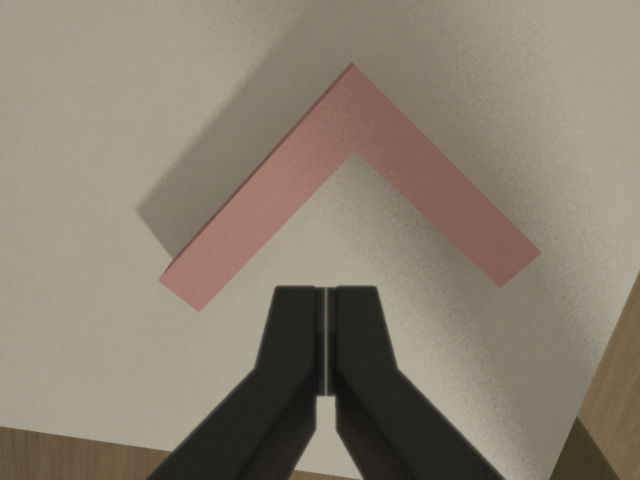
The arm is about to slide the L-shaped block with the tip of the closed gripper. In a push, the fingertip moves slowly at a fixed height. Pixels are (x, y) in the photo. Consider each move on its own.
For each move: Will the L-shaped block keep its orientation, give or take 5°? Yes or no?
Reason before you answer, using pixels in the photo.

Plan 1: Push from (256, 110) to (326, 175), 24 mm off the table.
Center of mass: (345, 193)
Looking along the push, its line passes 2 mm left of the center of mass.
That leaves almost no lever to turn it.
Answer: Yes

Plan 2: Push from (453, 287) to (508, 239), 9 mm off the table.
Center of mass: (345, 193)
Looking along the push, its line passes 81 mm right of the center of mass.
Pushing on the right turns it counterclockwise.
Answer: No

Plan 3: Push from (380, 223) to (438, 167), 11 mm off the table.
Center of mass: (345, 193)
Looking along the push, its line passes 25 mm right of the center of mass.
Pushing on the right turns it counterclockwise.
Answer: No
